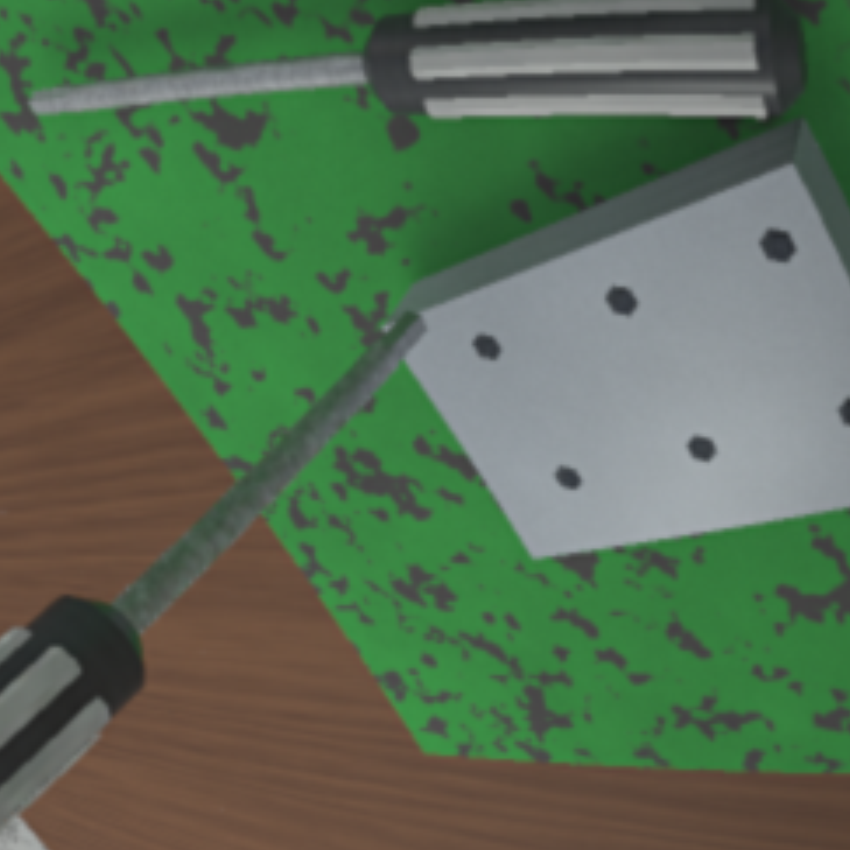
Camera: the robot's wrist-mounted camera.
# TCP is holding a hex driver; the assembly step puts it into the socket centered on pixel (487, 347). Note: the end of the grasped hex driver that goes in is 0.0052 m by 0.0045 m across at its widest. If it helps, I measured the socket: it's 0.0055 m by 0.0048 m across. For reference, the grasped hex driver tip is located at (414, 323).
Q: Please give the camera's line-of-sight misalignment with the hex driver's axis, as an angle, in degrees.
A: 42
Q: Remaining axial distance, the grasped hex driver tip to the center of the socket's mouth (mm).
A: 6.4 mm
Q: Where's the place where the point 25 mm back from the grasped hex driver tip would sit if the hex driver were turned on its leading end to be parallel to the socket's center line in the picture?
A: (342, 424)
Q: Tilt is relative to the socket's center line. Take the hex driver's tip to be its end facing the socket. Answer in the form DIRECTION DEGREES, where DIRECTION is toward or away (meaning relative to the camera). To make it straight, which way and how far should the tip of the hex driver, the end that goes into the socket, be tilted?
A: toward 3
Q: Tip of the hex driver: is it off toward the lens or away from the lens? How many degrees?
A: Away from the lens, 3°
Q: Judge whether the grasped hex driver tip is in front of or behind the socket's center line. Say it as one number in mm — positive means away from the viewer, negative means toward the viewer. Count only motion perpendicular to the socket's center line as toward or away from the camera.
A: -1.0
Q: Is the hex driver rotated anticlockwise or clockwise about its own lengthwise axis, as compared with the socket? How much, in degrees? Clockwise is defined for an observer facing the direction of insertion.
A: Unclear from this view: somewhere between 39 degrees clockwise and 4 degrees clockwise. A closer look or another angle would help.
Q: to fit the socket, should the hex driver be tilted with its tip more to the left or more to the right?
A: left
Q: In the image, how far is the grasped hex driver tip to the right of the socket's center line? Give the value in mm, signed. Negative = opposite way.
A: -11.6
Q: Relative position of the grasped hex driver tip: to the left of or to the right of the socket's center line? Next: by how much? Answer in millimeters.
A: 11.6 mm left
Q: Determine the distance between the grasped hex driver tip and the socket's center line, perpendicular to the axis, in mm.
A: 11.7
